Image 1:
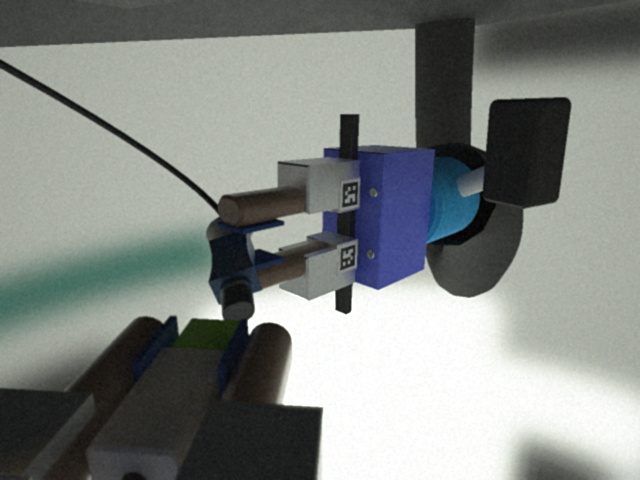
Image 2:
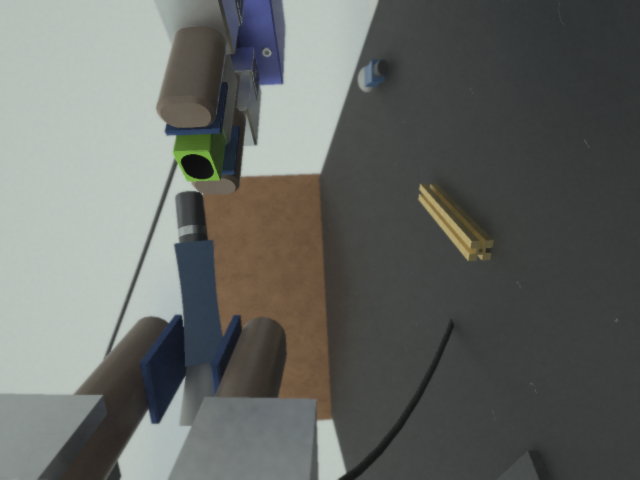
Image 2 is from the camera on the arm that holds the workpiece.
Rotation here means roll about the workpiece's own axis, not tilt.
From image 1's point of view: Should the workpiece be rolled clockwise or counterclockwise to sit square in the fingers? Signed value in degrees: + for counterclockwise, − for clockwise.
-18
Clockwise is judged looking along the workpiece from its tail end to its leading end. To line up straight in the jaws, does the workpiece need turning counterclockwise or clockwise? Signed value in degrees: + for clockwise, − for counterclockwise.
-18
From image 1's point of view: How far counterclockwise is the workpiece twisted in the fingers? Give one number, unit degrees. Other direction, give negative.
18
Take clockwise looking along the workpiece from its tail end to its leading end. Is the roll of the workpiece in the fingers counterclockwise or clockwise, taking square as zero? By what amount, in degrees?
Clockwise, 18°
